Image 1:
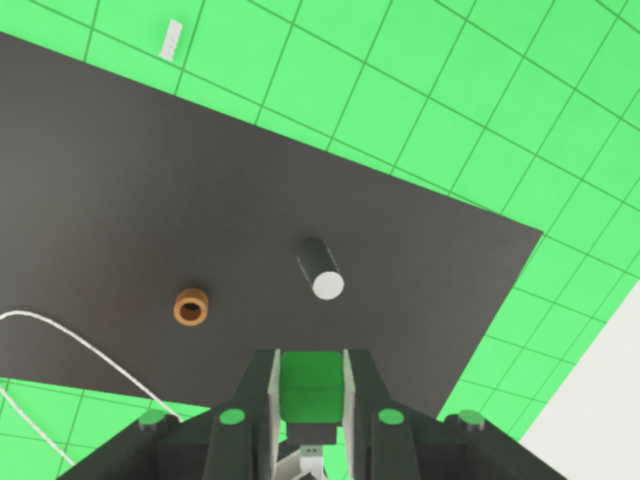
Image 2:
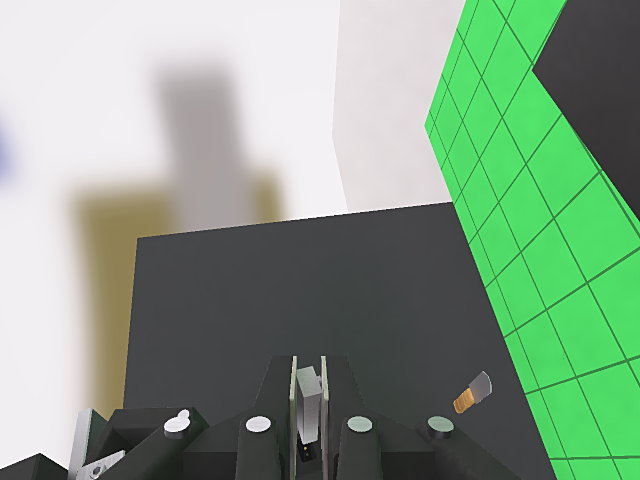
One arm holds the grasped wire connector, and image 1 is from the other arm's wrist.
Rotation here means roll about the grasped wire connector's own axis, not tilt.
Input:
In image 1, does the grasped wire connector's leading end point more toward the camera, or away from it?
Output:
Toward

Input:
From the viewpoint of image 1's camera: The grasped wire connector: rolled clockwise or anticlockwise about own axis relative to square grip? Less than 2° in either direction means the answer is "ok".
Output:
Clockwise

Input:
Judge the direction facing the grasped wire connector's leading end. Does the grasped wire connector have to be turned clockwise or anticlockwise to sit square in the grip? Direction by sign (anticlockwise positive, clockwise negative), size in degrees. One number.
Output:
17

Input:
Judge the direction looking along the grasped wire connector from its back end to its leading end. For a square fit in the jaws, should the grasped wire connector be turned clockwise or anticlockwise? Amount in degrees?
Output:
17° clockwise
